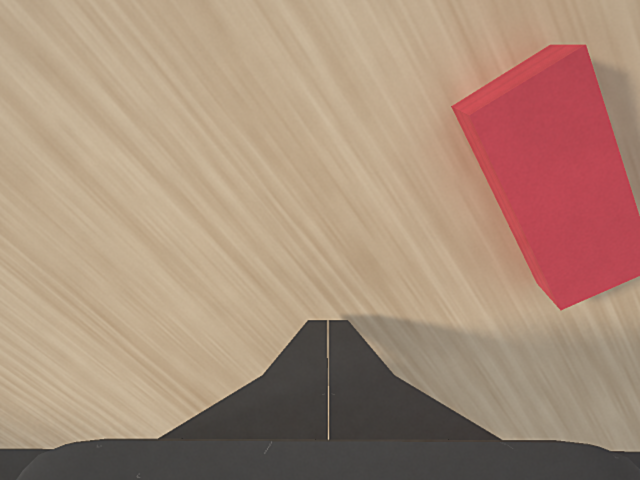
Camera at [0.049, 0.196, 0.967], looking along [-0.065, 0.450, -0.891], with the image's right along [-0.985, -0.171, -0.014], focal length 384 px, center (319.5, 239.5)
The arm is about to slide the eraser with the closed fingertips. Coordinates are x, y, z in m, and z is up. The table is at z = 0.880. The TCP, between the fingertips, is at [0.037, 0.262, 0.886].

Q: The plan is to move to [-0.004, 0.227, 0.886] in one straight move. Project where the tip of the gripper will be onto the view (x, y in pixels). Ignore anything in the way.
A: [526, 232]

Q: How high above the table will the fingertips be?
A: 0.006 m

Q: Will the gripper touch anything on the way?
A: Yes

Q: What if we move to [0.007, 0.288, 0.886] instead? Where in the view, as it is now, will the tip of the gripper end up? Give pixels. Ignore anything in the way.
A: [407, 404]
